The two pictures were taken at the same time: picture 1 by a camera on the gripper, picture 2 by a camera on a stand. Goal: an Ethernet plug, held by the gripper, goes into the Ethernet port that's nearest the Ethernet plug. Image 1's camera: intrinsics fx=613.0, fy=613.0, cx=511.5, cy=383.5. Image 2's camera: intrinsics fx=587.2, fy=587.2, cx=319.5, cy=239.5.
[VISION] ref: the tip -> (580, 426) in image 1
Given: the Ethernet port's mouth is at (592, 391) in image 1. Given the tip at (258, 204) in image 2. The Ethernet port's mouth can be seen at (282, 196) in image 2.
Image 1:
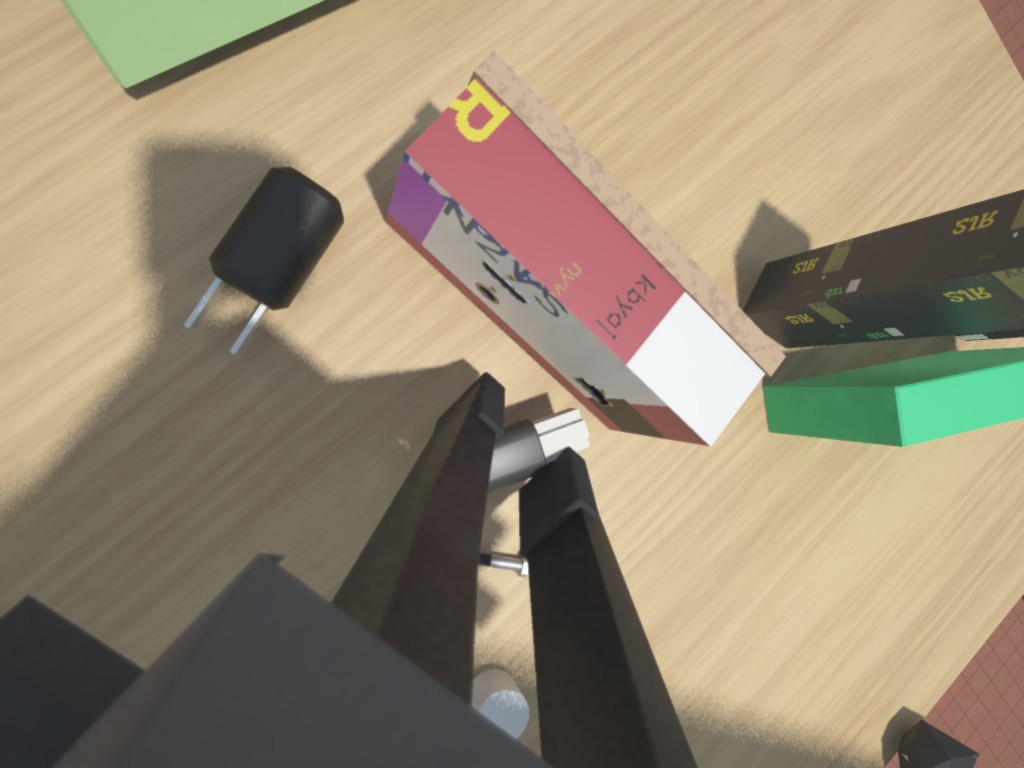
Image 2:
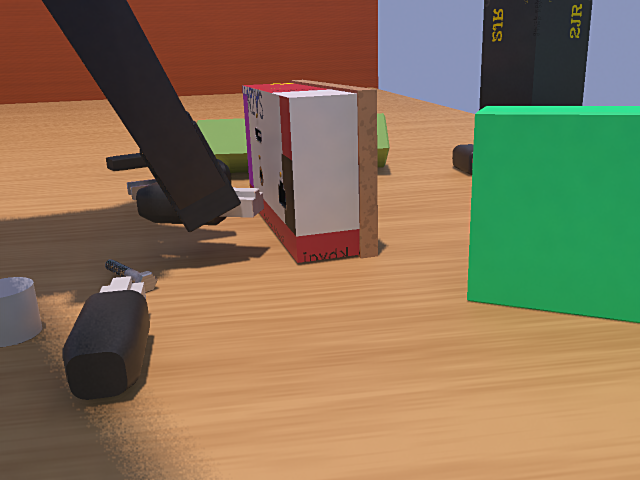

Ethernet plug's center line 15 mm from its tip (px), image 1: (534, 443)
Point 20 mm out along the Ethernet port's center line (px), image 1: (550, 444)
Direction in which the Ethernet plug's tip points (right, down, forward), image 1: [0.91, -0.31, 0.26]
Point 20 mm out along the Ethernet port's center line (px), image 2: (229, 202)
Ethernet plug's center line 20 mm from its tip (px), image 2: (208, 203)
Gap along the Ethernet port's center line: 10.0 mm
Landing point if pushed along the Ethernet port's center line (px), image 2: (284, 201)
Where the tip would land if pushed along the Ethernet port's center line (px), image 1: (600, 400)
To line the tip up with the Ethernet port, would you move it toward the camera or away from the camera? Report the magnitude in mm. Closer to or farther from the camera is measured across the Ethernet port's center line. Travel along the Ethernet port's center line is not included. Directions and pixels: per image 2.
3.9 mm away
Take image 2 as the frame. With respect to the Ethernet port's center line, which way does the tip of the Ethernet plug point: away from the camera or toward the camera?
Toward
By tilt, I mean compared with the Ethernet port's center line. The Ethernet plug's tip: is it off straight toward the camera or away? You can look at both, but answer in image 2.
Toward, by 30°.
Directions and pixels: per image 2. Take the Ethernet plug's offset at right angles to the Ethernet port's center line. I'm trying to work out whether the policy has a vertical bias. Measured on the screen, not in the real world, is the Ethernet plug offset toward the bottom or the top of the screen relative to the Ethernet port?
Bottom
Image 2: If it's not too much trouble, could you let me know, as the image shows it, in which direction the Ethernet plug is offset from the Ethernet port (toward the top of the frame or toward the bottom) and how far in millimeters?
Toward the bottom of the frame, 2.0 mm
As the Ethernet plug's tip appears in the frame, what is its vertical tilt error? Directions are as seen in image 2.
Tip tilted down
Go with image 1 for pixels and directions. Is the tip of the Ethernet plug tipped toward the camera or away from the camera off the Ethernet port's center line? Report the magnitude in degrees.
11° away
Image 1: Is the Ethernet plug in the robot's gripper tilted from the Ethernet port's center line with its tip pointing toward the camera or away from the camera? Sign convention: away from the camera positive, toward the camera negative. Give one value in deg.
11
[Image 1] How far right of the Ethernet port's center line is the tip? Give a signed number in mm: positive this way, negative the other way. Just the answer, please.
3.7
